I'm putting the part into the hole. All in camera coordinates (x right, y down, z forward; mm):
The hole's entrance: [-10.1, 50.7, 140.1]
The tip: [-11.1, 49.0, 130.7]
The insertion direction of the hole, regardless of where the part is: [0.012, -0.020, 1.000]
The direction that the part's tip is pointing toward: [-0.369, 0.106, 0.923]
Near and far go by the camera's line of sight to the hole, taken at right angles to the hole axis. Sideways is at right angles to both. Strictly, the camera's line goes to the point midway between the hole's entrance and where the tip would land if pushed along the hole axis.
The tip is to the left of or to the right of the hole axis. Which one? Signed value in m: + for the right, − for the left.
-0.0013
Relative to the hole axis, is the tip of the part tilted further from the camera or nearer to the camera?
Further
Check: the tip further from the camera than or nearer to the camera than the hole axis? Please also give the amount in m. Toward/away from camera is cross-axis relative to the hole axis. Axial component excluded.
0.0017 m nearer
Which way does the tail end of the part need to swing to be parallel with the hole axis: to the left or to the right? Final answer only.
Left
